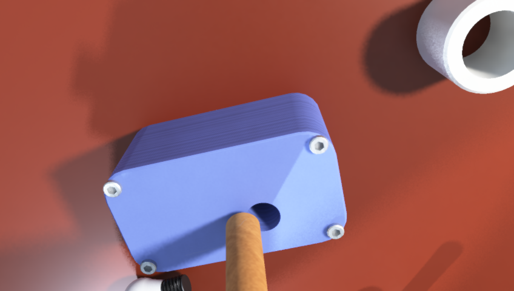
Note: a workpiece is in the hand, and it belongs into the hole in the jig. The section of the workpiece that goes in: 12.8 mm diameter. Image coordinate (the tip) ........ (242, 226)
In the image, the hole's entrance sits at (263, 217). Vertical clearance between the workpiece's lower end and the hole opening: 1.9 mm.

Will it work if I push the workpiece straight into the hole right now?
No. Swing the workpiece's tail end 4° left, pivoting on its tip. Move the workpiece 7.7 mm right and 3.0 mm toward the camera. Then guide it straight in.
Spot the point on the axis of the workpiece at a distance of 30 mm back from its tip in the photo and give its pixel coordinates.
(246, 285)
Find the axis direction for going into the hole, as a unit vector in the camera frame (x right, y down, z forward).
[0.00, -0.44, 0.90]
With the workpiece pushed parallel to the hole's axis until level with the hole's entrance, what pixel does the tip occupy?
(243, 223)
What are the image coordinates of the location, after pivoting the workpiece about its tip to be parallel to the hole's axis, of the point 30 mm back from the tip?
(240, 285)
